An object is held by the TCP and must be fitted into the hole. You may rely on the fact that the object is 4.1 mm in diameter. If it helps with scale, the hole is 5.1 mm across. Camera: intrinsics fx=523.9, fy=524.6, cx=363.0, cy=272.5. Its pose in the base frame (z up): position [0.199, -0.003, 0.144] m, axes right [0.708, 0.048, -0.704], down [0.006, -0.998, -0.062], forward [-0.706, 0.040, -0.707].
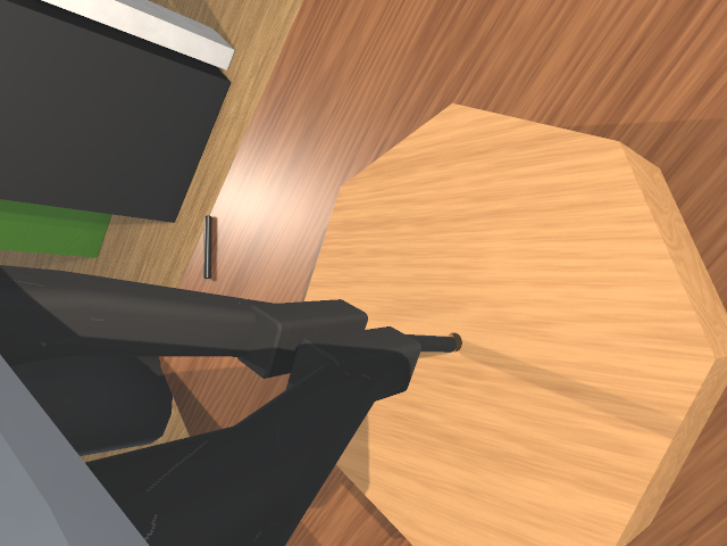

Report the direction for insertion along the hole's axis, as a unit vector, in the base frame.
[0.00, 0.00, -1.00]
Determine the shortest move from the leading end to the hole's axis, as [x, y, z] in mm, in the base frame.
[0.0, 0.6, 0.0]
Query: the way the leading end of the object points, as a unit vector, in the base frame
[0.06, -0.05, -1.00]
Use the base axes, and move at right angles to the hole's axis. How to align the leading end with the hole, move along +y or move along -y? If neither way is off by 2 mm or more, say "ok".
ok
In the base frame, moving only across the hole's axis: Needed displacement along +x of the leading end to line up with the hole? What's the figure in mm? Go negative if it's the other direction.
0.0
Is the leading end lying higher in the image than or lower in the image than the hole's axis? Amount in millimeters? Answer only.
0.6 mm lower
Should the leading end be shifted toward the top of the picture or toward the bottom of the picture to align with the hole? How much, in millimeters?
0.6 mm up
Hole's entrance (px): (454, 342)
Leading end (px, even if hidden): (451, 344)
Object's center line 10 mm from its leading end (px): (426, 343)
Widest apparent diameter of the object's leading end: 11 px
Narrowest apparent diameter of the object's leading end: 9 px
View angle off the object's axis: 38.5°
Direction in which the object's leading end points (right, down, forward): [0.74, 0.11, 0.66]
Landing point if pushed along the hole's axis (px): (454, 344)
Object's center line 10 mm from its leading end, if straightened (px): (427, 345)
